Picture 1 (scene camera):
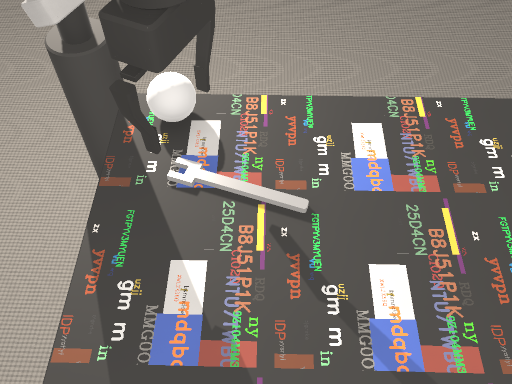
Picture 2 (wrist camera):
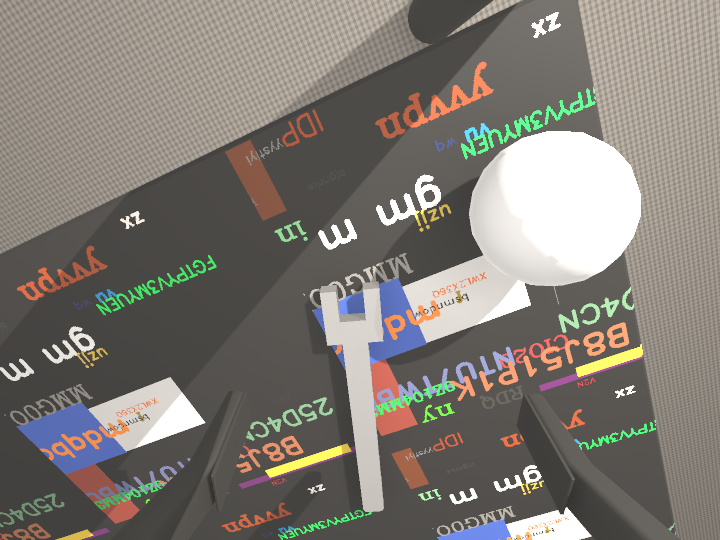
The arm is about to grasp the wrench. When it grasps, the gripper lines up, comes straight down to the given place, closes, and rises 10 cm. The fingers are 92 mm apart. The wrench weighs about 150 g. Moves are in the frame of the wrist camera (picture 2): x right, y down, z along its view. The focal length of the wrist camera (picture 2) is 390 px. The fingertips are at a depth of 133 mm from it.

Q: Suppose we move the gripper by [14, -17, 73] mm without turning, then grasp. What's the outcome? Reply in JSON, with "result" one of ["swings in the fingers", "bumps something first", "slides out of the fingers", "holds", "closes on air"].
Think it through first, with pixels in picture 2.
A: Open fingertips: [315, 326] and [489, 328]
Their height above the table: 2 mm
Way in: clear.
The fingers overlap it by 6 mm from their tips.
Width at the pads: 29 mm
Once gripped, the pads press on it head-on.
Weight: about 150 g
Center of mass: [362, 401], 48 mm horizontally from the middle of where it's gripped
The pads can hold that.
Answer: {"result": "holds"}
